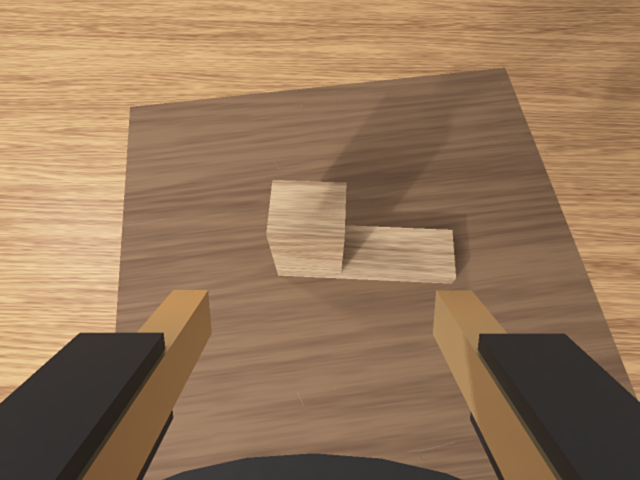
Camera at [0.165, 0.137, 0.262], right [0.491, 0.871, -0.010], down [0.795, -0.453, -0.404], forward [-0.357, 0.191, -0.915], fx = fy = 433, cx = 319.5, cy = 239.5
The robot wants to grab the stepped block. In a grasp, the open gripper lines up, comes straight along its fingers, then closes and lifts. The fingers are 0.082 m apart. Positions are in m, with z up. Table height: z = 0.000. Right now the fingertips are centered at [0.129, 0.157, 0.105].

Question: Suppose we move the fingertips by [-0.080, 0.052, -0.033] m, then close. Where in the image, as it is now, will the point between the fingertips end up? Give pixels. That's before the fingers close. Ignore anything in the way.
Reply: [332, 149]

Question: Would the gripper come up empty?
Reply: Yes.

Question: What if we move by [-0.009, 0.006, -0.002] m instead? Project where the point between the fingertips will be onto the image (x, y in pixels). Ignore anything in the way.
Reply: [324, 284]

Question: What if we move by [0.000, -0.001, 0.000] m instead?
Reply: [318, 311]
